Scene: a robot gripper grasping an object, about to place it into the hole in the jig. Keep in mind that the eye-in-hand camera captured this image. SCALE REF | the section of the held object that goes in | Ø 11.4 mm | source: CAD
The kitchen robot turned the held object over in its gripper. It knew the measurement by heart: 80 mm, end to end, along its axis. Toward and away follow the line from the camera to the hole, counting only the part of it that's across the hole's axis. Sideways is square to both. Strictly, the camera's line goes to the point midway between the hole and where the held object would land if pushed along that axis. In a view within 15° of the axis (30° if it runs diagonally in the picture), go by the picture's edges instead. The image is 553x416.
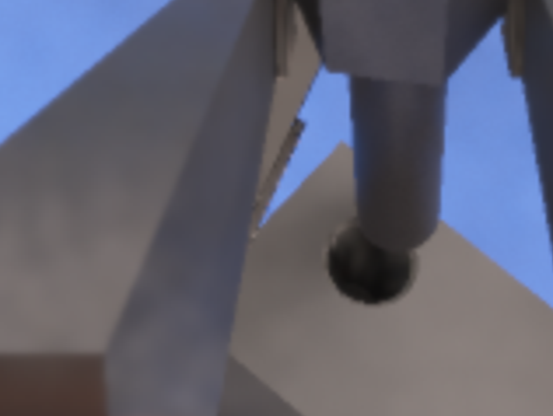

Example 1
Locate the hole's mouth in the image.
(370,261)

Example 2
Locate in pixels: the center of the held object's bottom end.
(398,212)

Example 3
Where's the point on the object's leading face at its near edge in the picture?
(382,248)

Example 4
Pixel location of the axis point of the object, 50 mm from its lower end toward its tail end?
(398,39)

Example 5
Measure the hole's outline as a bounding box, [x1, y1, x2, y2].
[327, 221, 412, 301]

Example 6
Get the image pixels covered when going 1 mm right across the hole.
7.3

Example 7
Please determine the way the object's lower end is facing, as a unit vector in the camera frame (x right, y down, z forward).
[0.00, 0.49, 0.87]

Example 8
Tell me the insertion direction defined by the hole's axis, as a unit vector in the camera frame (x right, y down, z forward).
[-0.19, 0.53, 0.83]

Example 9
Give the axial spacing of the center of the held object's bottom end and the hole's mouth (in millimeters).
6 mm

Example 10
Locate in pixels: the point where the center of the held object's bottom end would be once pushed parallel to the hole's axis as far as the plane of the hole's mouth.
(390,229)

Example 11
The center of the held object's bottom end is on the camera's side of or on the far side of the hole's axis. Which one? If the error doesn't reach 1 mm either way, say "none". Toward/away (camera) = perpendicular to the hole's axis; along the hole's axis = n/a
Far side

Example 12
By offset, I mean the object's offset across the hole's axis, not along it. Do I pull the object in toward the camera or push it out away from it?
Pull it in toward the camera, 6 mm.

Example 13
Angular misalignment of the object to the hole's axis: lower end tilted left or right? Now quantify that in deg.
Right, 9.1°

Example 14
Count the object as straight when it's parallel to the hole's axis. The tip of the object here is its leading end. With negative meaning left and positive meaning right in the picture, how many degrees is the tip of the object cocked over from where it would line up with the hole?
9.1°

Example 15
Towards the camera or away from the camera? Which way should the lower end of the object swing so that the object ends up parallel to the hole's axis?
Towards

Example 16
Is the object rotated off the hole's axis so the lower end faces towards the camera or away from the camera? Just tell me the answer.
Away

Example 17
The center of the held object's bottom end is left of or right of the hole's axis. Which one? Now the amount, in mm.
Right, 1 mm

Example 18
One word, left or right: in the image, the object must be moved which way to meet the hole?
left
